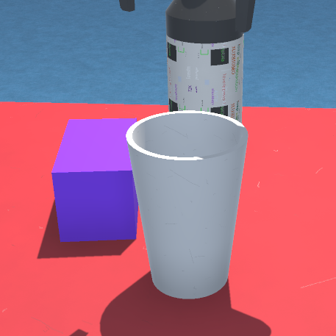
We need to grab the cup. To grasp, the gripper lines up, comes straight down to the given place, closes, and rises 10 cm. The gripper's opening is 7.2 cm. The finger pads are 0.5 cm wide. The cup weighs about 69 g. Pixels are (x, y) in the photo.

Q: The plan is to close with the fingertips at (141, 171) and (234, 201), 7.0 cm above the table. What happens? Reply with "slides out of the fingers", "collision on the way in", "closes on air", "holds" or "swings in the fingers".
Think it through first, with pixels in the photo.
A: Way in: a finger hits the cup at (237, 148).
Answer: collision on the way in
